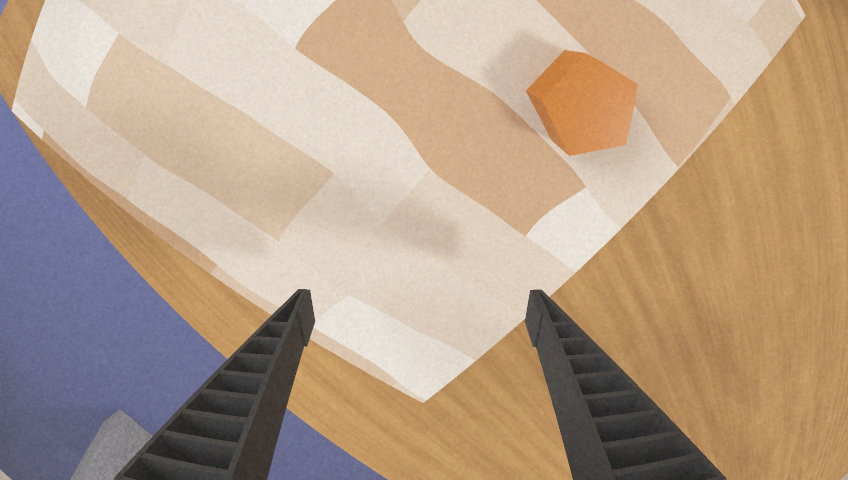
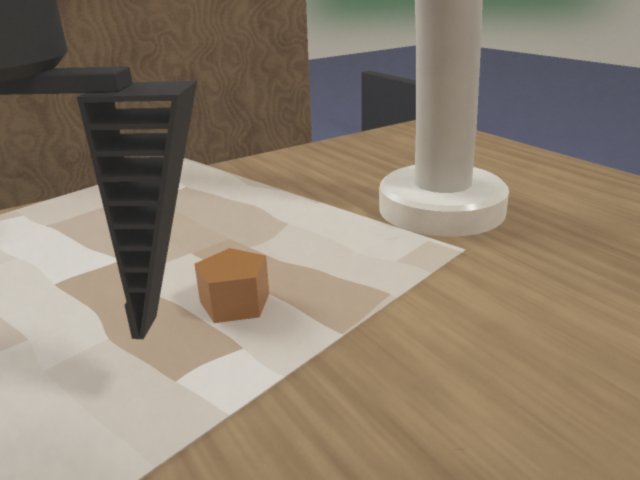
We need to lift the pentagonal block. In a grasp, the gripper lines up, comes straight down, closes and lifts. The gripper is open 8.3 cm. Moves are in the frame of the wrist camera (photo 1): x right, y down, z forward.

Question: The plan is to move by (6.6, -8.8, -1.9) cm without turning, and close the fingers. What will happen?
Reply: It's held firmly, and lifts cleanly.

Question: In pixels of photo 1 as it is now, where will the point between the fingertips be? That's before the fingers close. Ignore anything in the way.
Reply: (596, 73)

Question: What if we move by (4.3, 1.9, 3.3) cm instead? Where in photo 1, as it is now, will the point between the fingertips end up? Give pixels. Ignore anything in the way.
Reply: (512, 334)

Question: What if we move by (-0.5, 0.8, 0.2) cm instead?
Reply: (408, 327)
